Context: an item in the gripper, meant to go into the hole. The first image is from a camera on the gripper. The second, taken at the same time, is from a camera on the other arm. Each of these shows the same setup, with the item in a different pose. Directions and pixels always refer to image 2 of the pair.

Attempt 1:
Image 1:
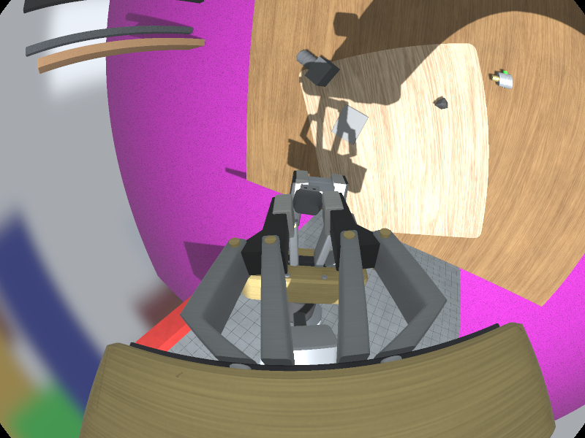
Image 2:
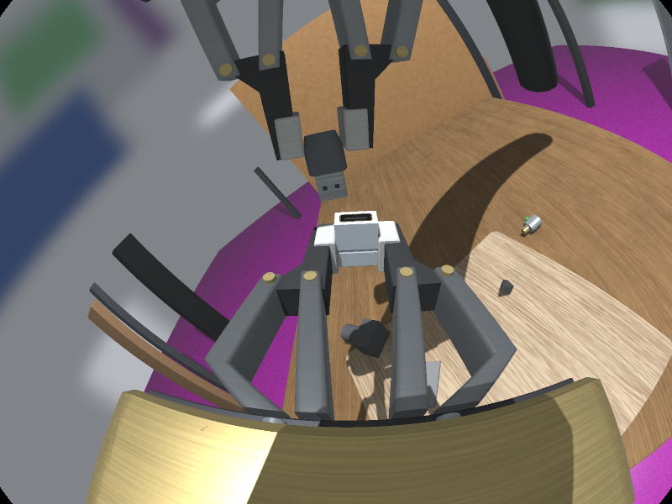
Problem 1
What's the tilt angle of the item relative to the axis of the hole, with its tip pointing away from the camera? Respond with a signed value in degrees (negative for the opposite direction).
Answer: -6
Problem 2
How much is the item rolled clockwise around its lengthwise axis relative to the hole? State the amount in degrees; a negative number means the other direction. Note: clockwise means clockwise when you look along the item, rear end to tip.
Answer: 0
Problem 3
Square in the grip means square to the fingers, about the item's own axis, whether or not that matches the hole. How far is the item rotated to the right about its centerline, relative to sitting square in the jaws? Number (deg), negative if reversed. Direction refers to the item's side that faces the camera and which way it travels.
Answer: -11
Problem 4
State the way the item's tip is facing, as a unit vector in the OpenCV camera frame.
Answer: [0.20, 0.83, 0.51]

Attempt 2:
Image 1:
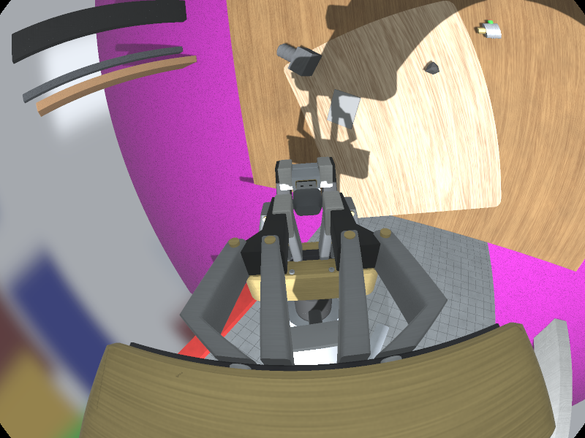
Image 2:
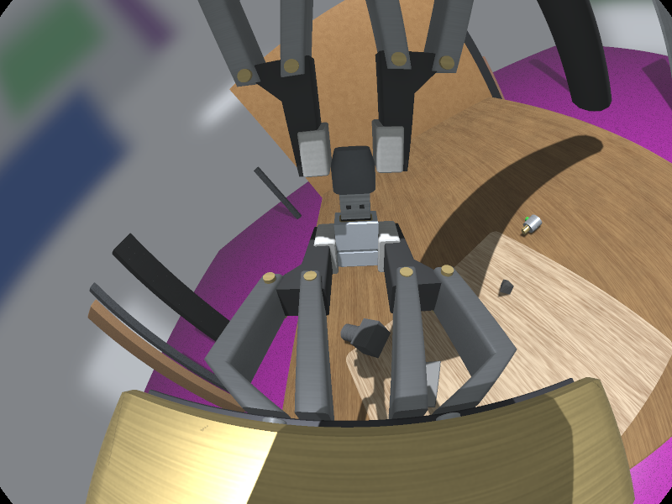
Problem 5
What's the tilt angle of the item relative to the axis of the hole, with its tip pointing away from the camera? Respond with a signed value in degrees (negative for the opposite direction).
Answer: 0
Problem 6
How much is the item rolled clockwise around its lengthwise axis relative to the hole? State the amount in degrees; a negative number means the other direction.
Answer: 0
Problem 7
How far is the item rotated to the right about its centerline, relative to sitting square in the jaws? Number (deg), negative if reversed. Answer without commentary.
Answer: 0
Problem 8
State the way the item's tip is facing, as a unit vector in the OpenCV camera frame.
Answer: [0.09, 0.78, 0.61]

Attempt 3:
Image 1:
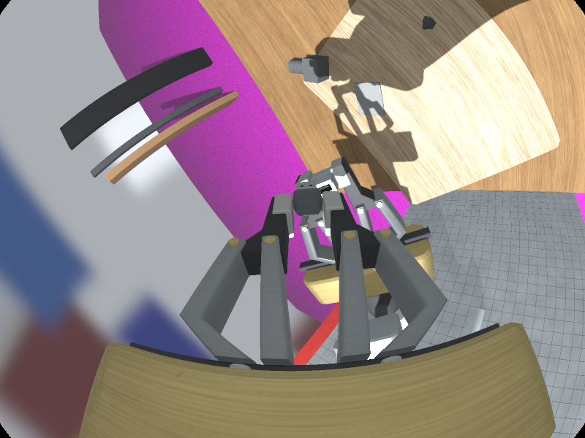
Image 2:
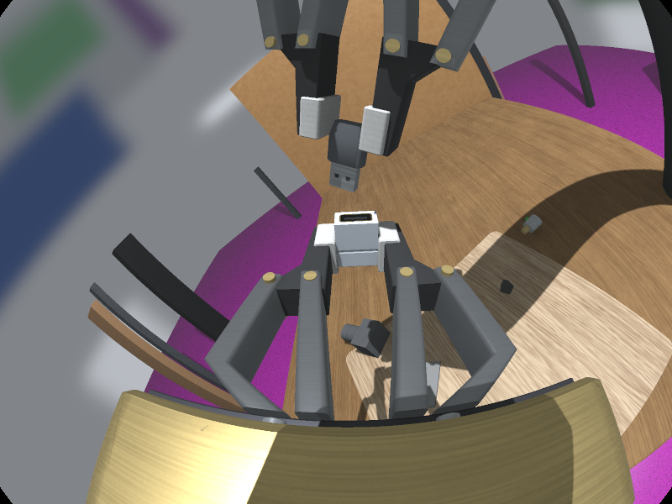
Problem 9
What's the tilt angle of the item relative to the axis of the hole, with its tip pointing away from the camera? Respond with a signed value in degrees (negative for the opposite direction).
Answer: +5
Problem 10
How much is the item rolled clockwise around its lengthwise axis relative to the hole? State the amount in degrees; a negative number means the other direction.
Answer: +25
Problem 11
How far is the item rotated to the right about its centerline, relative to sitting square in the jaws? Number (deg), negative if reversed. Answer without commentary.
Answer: 0
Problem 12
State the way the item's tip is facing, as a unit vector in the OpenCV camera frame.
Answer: [-0.08, 0.73, 0.68]
